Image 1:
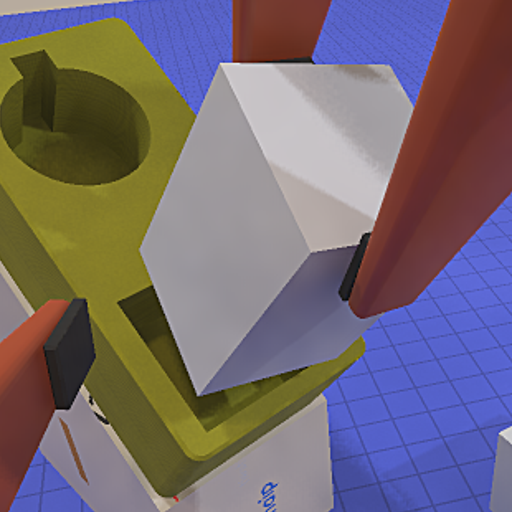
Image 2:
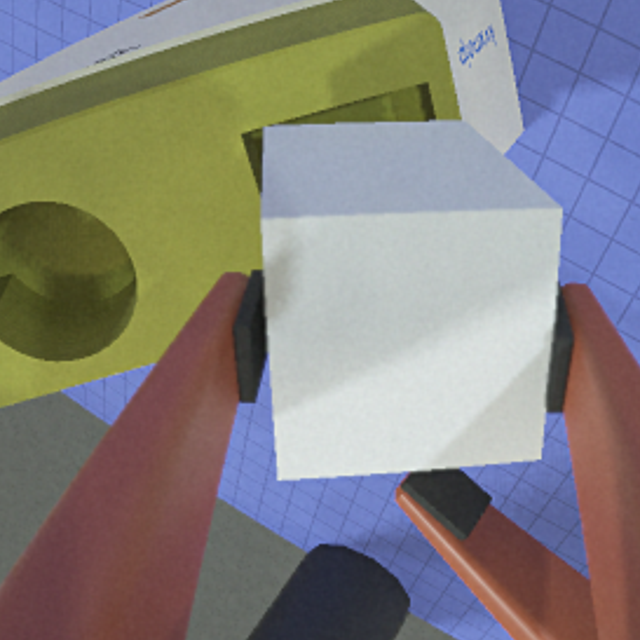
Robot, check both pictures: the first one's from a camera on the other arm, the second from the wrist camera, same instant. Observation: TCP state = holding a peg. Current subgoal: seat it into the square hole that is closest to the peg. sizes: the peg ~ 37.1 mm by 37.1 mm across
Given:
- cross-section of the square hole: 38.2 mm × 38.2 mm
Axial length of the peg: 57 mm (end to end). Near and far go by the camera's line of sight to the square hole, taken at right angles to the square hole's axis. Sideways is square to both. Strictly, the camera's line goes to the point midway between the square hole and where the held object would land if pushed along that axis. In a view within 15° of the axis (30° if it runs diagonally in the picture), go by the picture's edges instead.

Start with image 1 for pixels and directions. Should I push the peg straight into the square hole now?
Not yet. Swing the peg's back end 2° to the left and 5° toward the viewer, pivoting on its tip. Turn it 14° anticlockwise, as seen from its back end. Then guide it straight in.
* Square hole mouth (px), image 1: [225, 330]
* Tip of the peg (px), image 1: [240, 305]
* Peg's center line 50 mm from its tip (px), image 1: [337, 171]
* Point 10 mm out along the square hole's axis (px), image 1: [235, 313]
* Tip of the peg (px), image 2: [366, 219]
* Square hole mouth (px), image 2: [357, 193]
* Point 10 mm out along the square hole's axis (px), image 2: [363, 212]
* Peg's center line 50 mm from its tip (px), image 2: [406, 329]
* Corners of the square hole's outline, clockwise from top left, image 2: [240, 133], [428, 81], [464, 249], [293, 298]
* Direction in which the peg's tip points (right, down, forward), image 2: [-0.14, -0.39, 0.91]
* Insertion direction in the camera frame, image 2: [-0.17, -0.47, 0.87]
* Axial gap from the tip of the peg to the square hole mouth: 13.9 mm
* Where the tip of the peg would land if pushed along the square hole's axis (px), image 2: [357, 192]
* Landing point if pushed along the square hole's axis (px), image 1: [225, 330]
